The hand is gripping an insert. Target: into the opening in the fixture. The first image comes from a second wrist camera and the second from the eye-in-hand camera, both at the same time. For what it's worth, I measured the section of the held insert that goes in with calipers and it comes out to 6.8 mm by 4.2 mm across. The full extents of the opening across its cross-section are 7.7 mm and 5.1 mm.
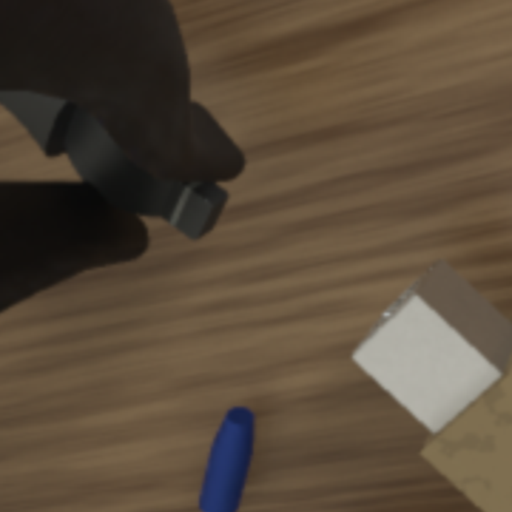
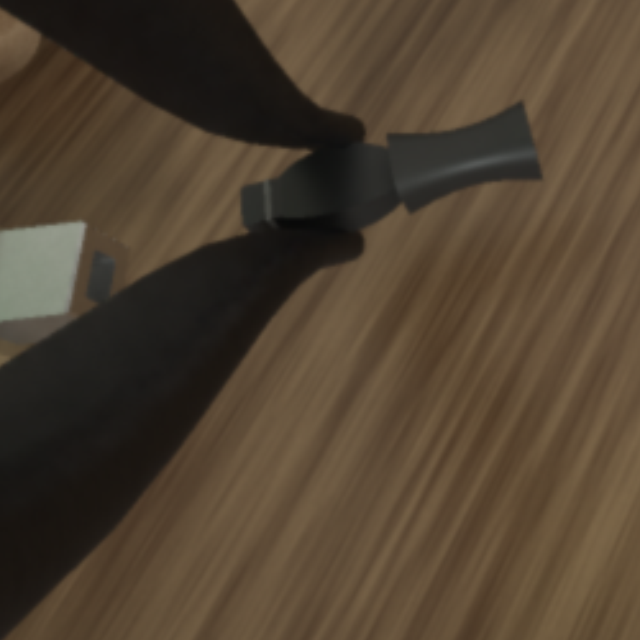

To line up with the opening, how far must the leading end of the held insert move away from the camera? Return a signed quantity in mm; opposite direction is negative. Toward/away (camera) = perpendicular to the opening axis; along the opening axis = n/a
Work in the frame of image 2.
+4.7
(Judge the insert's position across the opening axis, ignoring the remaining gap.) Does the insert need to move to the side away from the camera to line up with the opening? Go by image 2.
Yes
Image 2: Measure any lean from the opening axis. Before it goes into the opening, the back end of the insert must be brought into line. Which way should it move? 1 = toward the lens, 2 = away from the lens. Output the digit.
1
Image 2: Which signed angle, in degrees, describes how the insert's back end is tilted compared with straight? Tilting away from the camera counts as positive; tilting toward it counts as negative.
+8°
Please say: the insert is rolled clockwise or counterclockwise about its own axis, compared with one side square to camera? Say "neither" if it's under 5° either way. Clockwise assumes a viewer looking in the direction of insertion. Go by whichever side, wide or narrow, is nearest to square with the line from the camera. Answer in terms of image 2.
clockwise
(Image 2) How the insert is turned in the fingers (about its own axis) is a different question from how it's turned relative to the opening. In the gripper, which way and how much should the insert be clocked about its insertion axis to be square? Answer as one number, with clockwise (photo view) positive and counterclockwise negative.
-30°
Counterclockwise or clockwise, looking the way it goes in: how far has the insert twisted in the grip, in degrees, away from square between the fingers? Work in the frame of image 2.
clockwise, 30 degrees
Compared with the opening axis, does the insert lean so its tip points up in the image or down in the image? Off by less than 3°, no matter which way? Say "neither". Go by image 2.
down
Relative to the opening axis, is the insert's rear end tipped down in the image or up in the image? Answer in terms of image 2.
up
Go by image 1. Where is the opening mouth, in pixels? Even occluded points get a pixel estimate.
x=396, y=305
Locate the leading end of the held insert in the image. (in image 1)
x=213, y=218
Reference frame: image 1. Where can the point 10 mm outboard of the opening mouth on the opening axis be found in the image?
x=342, y=255
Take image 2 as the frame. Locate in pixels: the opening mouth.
x=101, y=278
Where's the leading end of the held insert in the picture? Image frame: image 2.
x=246, y=212
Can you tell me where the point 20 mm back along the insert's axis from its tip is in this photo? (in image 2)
x=383, y=178
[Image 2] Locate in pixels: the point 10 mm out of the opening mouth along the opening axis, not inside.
x=165, y=270
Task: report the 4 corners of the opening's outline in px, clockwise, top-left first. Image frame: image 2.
x=94, y=248, x=116, y=259, x=107, y=307, x=85, y=297
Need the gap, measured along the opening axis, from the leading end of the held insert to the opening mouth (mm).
25.8
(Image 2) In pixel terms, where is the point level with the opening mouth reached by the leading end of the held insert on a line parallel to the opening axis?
x=75, y=233
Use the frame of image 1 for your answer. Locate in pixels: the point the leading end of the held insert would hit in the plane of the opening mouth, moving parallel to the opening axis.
x=356, y=350
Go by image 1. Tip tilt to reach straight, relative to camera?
10° away from the camera.
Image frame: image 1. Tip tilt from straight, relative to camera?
10° toward the camera.
